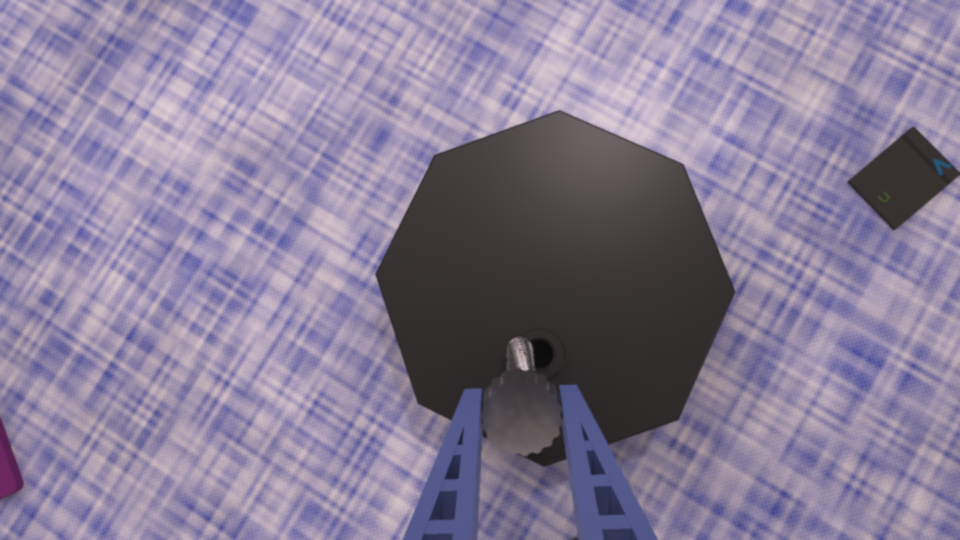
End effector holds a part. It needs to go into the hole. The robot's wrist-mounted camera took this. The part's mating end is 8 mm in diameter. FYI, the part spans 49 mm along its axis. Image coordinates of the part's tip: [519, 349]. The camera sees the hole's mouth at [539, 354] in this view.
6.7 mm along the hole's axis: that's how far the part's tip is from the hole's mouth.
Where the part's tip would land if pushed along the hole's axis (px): [519, 349]
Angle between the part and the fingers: 9 degrees
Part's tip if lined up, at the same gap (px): [539, 354]

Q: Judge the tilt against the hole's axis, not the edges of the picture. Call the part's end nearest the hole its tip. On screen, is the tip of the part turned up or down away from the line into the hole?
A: up

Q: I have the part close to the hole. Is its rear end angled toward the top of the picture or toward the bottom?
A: Bottom
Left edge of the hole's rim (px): [525, 354]

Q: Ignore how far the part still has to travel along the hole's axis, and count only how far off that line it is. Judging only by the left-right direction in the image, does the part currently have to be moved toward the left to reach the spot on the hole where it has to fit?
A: No

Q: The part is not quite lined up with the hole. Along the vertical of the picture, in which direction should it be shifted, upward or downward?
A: Downward
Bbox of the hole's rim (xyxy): [525, 340, 553, 368]
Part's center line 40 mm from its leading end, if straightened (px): [519, 349]
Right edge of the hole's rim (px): [553, 354]
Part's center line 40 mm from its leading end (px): [521, 402]
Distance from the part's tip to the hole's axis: 6 mm
